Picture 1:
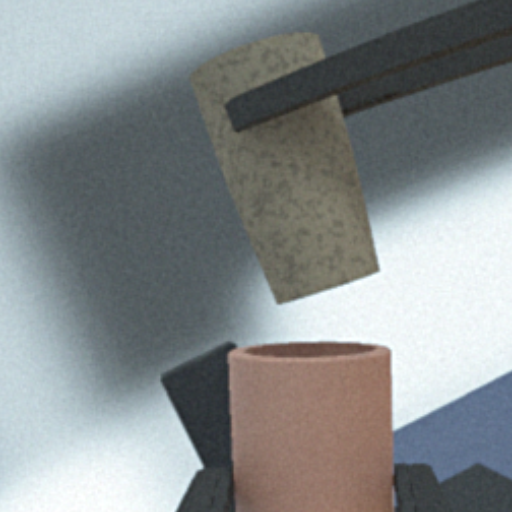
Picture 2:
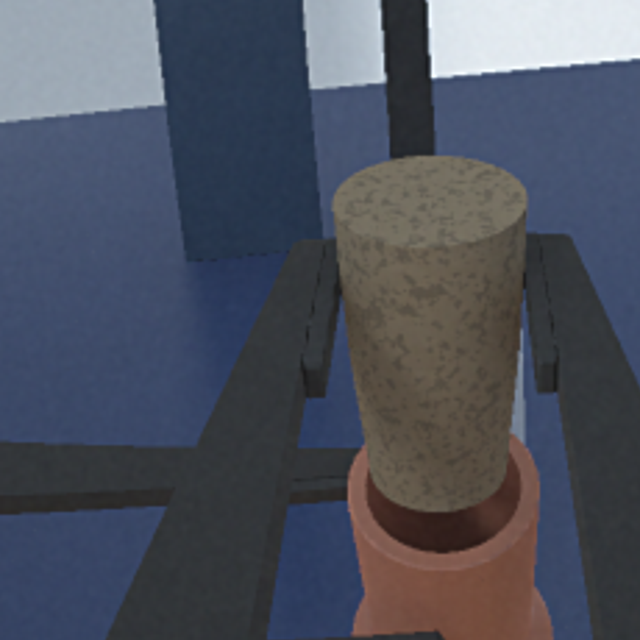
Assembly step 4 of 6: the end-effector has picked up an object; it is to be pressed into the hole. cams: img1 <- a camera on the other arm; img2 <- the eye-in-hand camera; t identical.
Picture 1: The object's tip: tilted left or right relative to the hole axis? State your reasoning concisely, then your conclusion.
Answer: Tip at (328, 287)
30 mm back along its center line: (277, 128)
If it were straight, that would be at (325, 120)
The difference has a component of 48.7 px left
At about 5.65 px/mm, that's 48.7 / 5.65 = 8.6 mm
Its rear end leans asin(8.6 / 30) = 17° that way, so its tip points right
So: right
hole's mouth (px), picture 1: (310, 349)
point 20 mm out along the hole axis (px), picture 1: (308, 237)
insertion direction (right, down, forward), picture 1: [0.02, 0.99, 0.16]
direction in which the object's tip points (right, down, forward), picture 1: [0.30, 0.94, 0.16]
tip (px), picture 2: (438, 466)
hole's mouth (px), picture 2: (443, 485)
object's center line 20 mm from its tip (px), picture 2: (434, 353)
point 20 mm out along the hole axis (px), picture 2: (438, 410)
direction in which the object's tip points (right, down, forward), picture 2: [0.00, 0.91, 0.43]
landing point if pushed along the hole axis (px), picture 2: (441, 505)
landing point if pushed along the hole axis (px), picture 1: (330, 348)
